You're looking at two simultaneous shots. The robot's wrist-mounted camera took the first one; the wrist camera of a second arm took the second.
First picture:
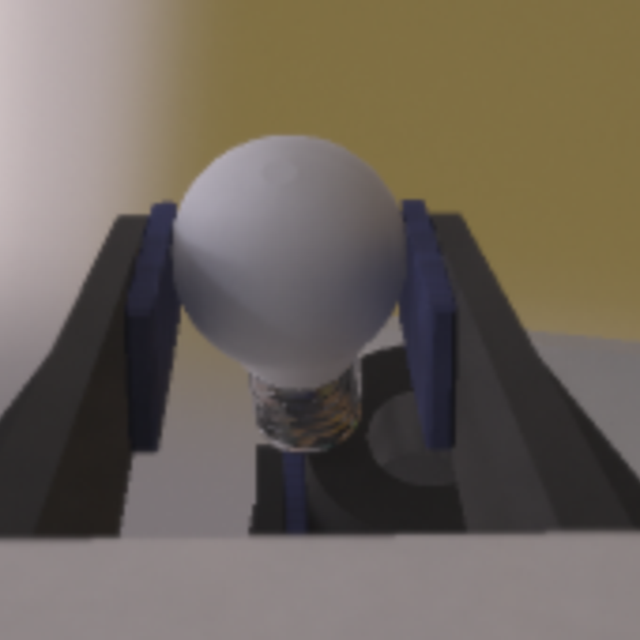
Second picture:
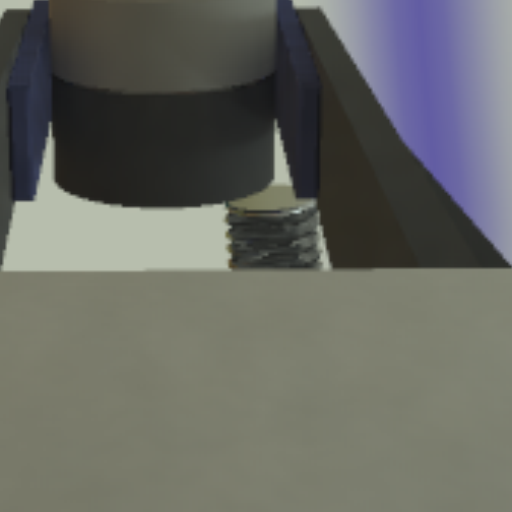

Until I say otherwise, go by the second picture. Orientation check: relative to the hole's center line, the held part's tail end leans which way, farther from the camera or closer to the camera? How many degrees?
1.4° closer

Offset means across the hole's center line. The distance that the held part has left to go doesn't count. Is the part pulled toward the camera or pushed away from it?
pushed

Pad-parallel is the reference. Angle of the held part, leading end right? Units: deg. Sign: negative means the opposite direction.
-4.3
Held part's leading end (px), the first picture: (308, 412)
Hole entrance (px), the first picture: (427, 437)
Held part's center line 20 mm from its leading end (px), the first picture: (294, 294)
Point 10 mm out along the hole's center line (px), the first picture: (433, 380)
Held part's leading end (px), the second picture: (270, 197)
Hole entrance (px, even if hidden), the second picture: (164, 174)
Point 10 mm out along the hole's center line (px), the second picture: (164, 252)
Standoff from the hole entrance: 0.3 cm
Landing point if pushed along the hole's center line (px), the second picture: (270, 170)
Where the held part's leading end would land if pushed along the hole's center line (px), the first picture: (308, 431)

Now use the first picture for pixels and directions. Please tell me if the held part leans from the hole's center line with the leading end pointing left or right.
Right

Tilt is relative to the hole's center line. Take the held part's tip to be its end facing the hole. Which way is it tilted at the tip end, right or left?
right
